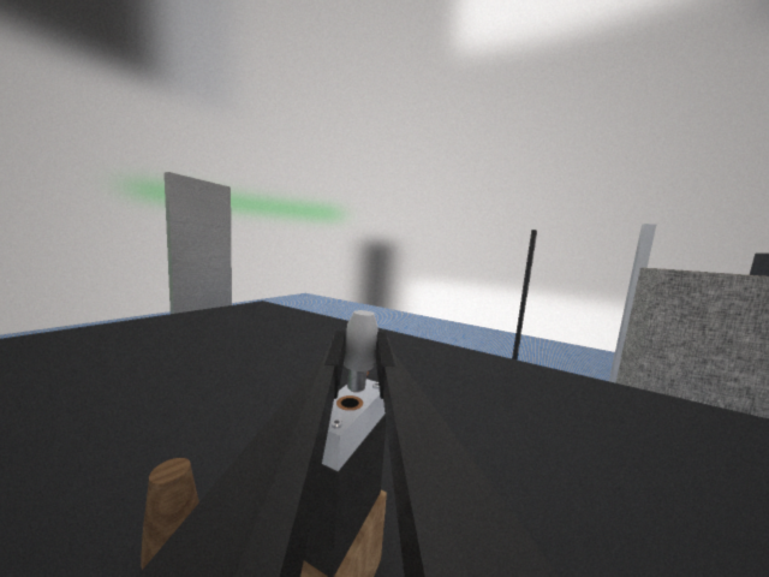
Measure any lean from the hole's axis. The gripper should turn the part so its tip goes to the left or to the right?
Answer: So the tip goes to the right.
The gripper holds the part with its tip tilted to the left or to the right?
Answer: The tip is tilted to the left.
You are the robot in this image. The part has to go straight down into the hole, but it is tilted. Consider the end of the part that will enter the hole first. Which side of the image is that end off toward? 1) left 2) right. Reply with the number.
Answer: 1
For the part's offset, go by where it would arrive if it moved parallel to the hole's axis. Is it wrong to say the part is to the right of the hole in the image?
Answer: No
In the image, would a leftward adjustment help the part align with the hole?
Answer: Yes
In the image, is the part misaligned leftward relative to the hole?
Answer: No
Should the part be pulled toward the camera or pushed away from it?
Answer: pushed
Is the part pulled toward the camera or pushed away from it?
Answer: pulled
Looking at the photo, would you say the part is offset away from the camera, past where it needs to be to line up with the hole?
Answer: No
